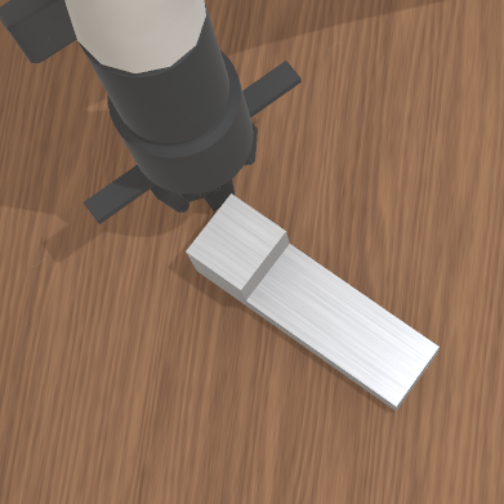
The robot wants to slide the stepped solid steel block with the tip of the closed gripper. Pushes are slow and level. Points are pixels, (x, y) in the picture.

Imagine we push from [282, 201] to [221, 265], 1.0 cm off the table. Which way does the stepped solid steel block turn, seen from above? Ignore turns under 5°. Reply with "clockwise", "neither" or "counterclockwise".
counterclockwise
